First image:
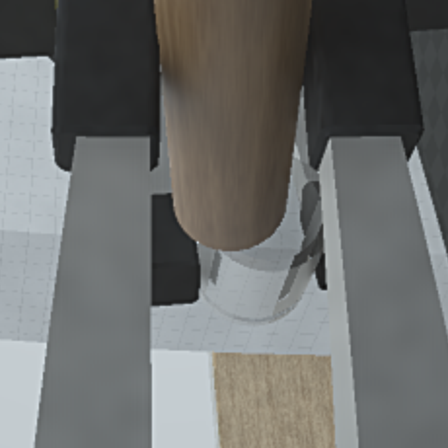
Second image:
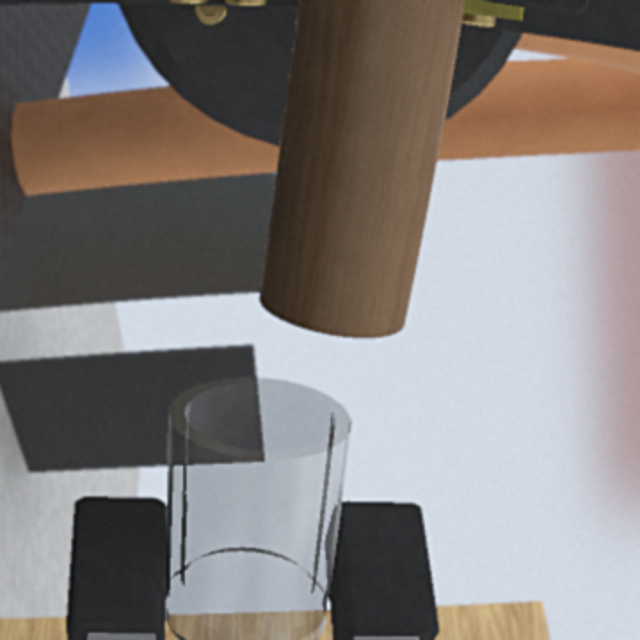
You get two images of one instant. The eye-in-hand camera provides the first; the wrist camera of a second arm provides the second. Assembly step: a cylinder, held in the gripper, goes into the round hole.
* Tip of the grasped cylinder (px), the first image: (230, 198)

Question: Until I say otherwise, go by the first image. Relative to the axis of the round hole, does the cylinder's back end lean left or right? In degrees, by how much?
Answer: Left, 4 degrees

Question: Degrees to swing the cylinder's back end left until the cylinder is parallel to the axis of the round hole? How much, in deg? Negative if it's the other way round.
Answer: -4

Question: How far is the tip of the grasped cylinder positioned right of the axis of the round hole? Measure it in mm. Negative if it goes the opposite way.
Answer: -4.8
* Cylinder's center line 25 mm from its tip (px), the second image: (378, 26)
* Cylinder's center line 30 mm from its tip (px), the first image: (232, 64)
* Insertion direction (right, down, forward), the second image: [-0.02, 0.84, 0.54]
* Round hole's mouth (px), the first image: (269, 210)
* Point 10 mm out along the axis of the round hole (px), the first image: (279, 175)
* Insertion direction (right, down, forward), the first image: [-0.02, 0.56, 0.83]
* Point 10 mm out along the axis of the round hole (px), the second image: (267, 310)

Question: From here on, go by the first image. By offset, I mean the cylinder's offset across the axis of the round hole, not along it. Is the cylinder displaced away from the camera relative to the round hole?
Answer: No
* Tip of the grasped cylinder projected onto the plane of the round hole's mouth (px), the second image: (322, 406)
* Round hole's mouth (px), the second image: (260, 415)
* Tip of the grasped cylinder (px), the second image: (332, 308)
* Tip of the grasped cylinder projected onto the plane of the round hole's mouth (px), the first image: (223, 230)
